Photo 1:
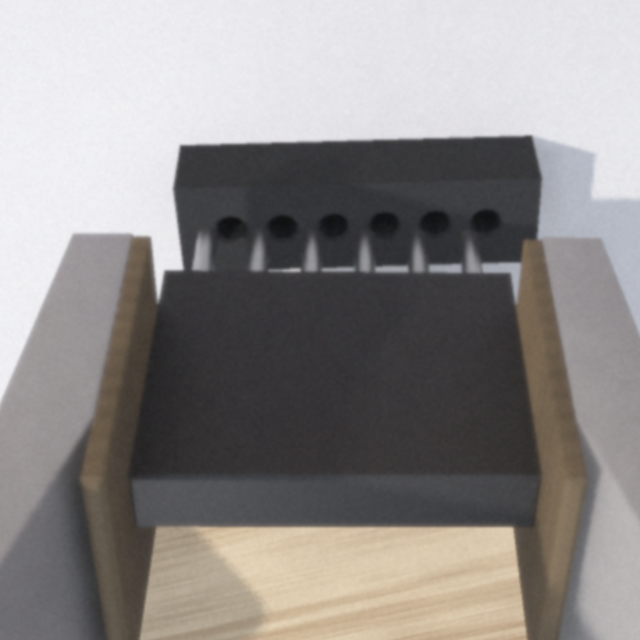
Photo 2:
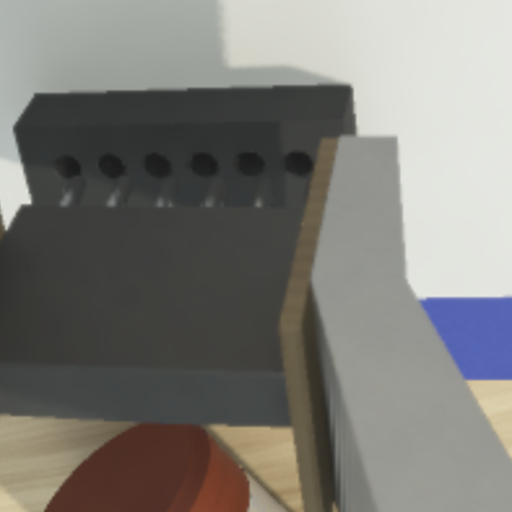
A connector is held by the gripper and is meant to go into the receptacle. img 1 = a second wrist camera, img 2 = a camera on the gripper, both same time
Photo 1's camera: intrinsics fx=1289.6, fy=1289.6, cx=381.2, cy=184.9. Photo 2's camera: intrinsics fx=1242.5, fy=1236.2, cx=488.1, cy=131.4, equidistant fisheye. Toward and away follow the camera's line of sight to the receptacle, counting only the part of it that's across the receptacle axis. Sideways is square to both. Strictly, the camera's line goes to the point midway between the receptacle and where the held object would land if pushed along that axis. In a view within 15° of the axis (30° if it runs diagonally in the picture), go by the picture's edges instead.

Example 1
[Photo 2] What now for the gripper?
Roll the connector 2° counterclockwise, as seen from its tail end. Move the connector 2.1 mm left. Then push it straight in.
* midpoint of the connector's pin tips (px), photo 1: (338, 236)
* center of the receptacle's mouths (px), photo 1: (359, 226)
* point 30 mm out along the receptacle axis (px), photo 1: (367, 453)
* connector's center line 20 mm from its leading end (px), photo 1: (337, 383)
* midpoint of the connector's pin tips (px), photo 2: (194, 184)
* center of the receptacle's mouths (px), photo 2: (179, 167)
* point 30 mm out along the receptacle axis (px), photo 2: (103, 351)
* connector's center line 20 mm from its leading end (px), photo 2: (150, 302)
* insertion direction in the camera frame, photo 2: [0.02, -0.50, 0.86]
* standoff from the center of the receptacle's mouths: 2.4 mm
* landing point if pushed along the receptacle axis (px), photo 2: (199, 172)
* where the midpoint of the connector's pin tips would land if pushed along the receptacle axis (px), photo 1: (338, 221)
